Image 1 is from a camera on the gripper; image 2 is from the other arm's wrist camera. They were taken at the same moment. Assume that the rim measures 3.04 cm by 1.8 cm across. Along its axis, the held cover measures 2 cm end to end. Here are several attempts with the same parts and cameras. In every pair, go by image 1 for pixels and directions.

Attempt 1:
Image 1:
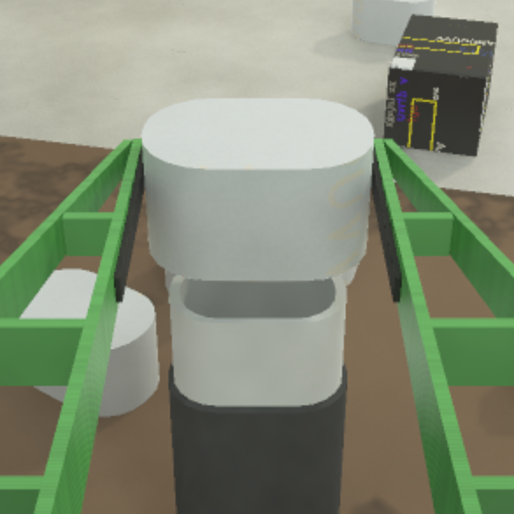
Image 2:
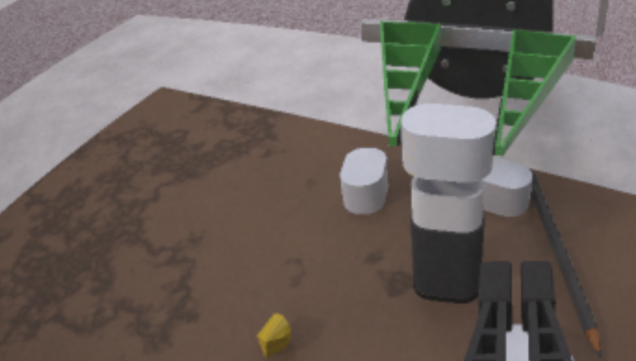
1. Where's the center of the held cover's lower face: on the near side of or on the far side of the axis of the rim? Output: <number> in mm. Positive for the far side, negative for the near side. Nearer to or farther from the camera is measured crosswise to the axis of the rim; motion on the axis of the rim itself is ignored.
0.0

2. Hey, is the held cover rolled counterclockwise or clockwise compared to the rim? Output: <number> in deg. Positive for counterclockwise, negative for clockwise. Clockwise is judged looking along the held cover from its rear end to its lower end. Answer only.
0

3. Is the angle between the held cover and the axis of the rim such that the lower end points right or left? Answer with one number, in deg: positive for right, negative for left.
0

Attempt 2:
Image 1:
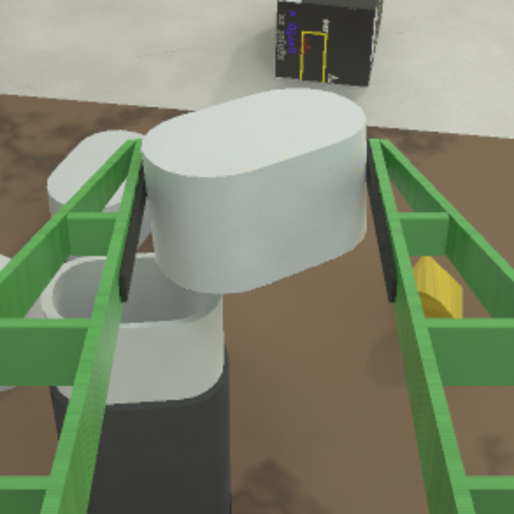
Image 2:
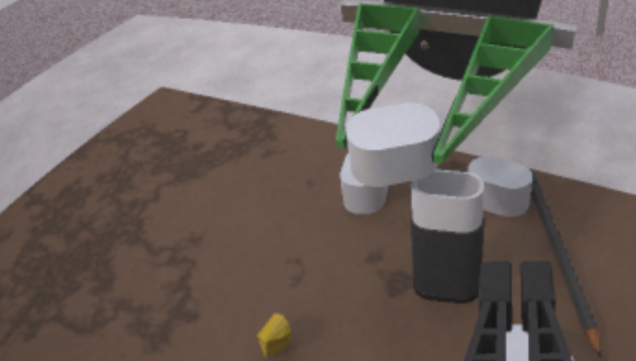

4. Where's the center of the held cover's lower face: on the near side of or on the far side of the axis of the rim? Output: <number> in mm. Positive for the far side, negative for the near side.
1.2

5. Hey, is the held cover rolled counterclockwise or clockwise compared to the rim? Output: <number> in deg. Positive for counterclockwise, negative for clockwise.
26

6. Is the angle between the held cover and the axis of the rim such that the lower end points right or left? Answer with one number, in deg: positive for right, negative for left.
3

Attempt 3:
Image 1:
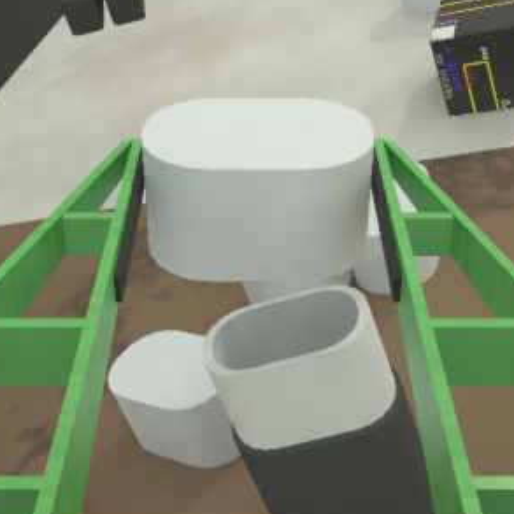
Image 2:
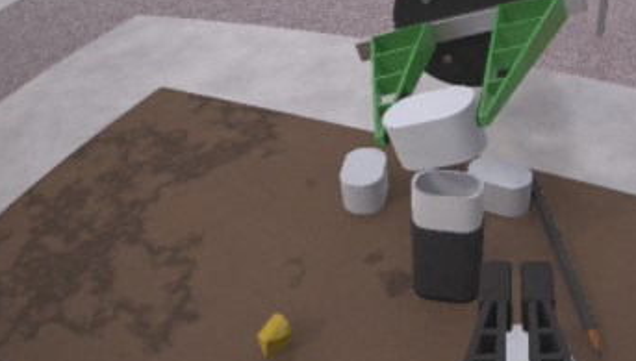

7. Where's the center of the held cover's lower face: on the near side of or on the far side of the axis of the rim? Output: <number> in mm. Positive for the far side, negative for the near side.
1.5

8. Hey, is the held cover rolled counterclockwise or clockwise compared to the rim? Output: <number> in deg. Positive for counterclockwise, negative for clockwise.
0

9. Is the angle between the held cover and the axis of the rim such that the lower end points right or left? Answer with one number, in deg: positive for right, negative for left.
-18

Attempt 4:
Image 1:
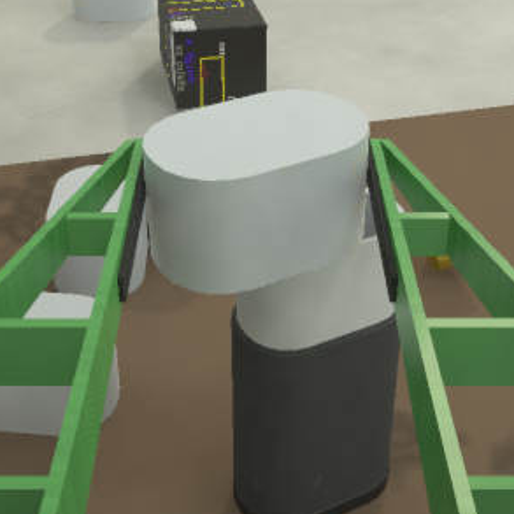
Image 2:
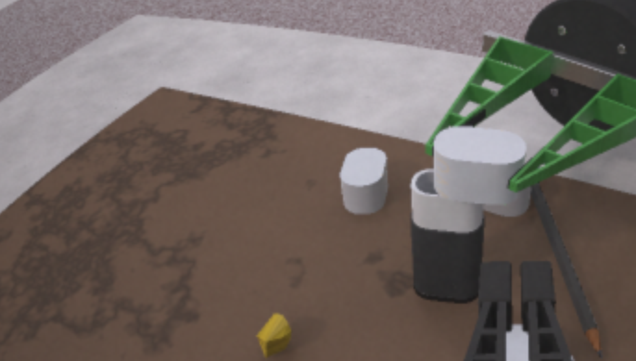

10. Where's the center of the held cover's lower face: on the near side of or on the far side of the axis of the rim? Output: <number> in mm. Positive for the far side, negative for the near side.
-6.5

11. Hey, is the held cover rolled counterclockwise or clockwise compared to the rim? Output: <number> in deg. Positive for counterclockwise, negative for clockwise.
1

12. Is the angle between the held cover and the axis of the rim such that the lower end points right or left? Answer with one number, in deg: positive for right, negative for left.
1
